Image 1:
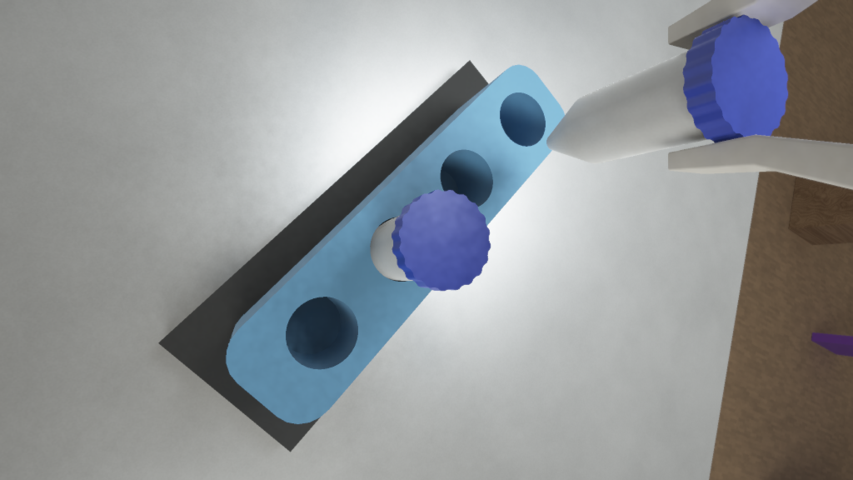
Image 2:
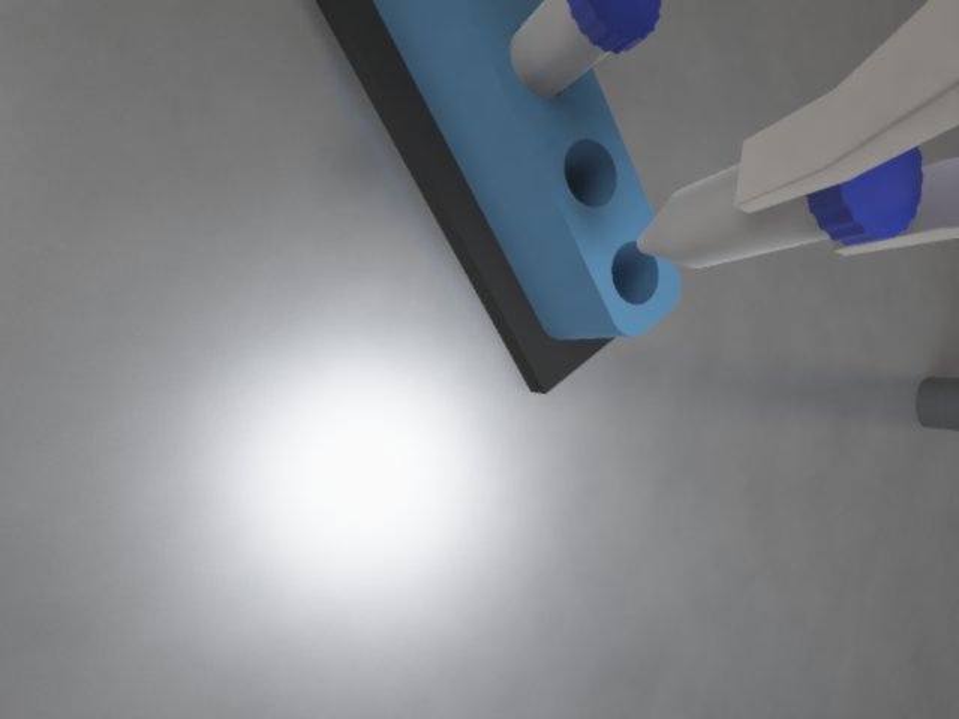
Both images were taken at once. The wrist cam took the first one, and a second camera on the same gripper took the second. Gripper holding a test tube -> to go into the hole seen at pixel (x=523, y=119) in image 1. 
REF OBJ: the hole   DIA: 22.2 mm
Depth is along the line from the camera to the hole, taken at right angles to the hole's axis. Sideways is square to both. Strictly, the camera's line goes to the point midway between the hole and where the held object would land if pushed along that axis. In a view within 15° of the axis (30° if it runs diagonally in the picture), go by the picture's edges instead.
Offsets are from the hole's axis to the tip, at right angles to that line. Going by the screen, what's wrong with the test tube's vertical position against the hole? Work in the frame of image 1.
It's low

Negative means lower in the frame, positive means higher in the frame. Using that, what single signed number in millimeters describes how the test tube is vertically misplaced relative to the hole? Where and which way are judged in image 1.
-13 mm

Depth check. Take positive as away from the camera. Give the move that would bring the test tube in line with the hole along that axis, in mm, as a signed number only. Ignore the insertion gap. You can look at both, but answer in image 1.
+9

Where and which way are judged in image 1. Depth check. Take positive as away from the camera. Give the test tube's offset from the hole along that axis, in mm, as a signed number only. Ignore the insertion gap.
-9

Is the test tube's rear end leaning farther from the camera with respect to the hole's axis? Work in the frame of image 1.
no

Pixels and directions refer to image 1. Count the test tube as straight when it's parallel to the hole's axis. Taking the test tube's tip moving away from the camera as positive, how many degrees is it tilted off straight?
2°

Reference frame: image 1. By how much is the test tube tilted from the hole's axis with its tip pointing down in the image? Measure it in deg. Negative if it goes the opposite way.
-4

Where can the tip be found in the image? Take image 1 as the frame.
(552, 142)

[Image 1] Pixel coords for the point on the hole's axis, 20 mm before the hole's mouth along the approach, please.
(557, 99)

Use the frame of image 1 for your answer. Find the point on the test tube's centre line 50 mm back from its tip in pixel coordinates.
(689, 98)

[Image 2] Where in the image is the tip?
(644, 244)

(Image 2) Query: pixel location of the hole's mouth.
(635, 273)

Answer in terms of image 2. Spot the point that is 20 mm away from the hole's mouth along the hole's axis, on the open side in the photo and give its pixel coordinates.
(682, 263)

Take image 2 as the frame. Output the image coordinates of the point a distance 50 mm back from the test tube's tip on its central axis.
(806, 190)

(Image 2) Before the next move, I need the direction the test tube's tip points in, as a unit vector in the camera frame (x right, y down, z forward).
[-0.39, 0.00, 0.92]

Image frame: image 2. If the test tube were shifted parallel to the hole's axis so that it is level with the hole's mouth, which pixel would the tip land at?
(603, 255)

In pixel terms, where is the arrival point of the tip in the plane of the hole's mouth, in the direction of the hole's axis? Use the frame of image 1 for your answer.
(521, 156)
